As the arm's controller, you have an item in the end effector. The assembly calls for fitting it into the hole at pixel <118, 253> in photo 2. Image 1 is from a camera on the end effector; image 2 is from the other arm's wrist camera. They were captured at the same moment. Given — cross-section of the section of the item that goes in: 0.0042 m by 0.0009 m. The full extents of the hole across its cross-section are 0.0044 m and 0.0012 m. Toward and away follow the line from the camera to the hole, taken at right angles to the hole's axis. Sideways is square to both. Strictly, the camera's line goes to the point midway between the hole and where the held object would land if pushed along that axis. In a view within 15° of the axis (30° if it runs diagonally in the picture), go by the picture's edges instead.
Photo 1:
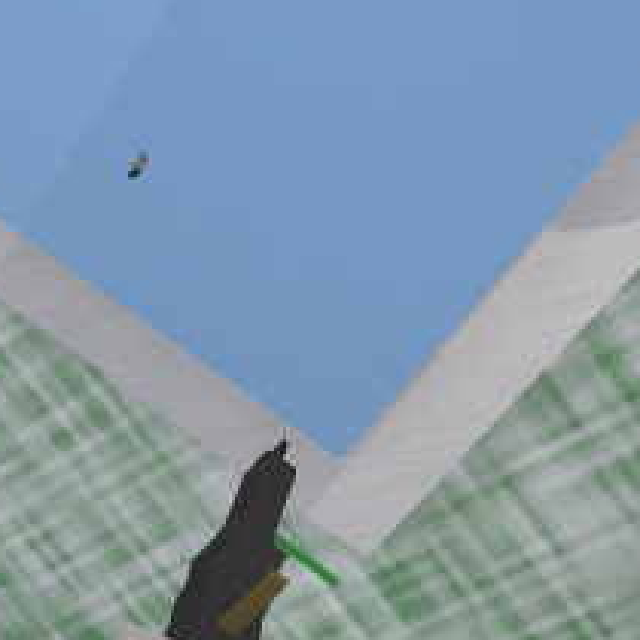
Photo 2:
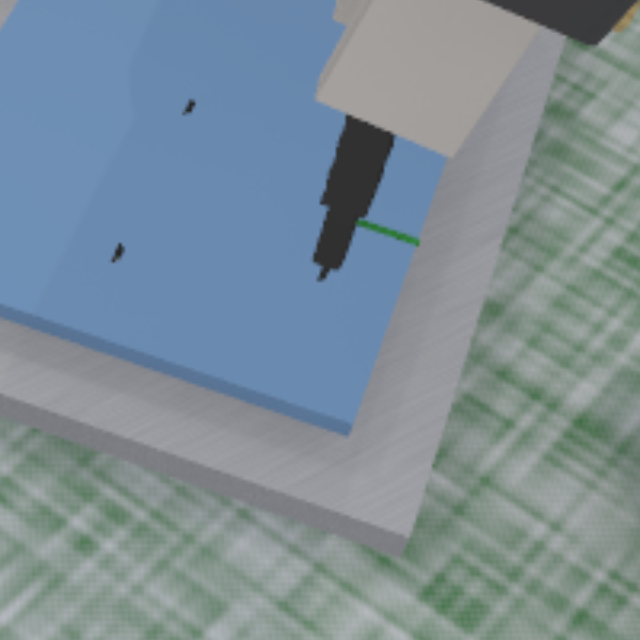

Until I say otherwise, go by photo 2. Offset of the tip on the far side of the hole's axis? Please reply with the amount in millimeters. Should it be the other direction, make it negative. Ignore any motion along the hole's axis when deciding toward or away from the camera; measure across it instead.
-13.4

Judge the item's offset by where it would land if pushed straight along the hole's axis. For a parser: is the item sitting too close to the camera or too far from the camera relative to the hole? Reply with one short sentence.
It is too close to the camera.

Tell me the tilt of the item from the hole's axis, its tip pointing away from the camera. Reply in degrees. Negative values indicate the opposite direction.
6

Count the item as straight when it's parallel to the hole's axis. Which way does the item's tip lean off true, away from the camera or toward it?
Away
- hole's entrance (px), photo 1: [139, 165]
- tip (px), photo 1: [278, 450]
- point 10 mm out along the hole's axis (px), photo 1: [116, 192]
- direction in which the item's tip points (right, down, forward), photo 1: [0.31, -0.40, 0.86]
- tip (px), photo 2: [324, 272]
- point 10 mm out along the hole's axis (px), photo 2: [127, 208]
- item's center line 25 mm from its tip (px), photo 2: [362, 154]
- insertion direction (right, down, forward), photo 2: [-0.05, 0.60, 0.80]
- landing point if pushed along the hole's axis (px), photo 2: [295, 362]
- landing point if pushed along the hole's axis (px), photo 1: [304, 367]

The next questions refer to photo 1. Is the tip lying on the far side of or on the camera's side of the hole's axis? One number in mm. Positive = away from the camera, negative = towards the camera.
14.1
